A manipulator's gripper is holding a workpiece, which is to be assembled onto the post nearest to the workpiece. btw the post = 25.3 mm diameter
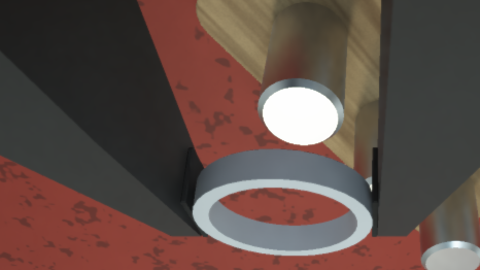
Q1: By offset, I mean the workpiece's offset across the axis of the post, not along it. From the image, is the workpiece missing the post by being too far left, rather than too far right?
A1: Yes

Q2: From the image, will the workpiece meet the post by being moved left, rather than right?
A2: No

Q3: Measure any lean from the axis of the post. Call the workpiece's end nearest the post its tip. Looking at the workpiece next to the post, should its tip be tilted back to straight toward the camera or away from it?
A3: Its tip should be tilted back away from the camera.

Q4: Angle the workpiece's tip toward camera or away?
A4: away

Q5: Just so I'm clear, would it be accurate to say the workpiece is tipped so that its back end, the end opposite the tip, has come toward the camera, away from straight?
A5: No

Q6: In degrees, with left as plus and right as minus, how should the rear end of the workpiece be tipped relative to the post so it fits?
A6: +2.9°

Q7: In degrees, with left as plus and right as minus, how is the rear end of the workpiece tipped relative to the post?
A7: -2.9°

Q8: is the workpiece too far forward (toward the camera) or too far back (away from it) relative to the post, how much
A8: too far forward, 10.1 mm

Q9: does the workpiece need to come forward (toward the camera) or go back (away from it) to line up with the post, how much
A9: back, 10.1 mm
